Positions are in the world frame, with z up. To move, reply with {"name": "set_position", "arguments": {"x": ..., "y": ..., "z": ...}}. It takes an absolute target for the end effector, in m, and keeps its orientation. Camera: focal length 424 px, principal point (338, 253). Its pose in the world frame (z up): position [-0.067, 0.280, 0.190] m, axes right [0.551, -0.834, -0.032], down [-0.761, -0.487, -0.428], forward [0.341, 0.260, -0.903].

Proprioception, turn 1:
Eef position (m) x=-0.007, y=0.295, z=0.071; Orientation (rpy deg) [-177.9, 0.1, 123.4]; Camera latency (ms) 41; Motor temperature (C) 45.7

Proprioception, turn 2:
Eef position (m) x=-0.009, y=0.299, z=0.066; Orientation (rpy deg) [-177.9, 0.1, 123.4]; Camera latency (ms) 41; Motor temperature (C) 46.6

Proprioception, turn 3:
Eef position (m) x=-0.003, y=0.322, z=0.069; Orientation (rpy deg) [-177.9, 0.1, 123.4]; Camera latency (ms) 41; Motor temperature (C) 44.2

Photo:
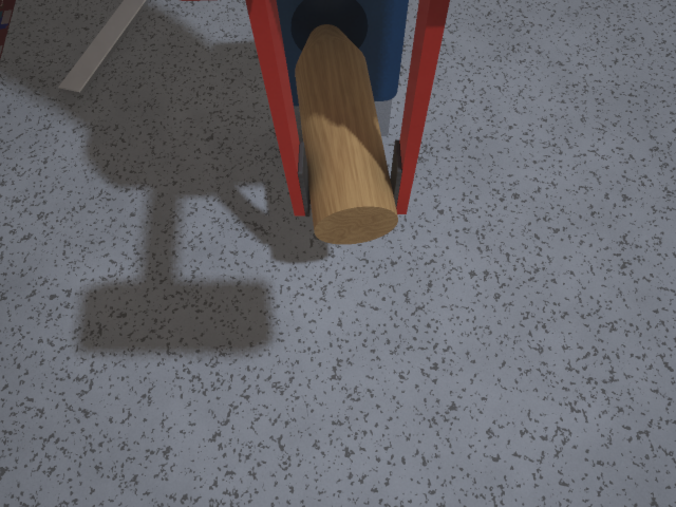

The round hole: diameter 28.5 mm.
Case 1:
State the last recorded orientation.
[-177.9, 0.1, 123.4]

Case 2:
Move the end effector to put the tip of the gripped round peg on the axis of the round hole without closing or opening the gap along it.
{"name": "set_position", "arguments": {"x": -0.002, "y": 0.321, "z": 0.073}}

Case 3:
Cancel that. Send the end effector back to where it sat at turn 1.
{"name": "set_position", "arguments": {"x": -0.007, "y": 0.295, "z": 0.071}}
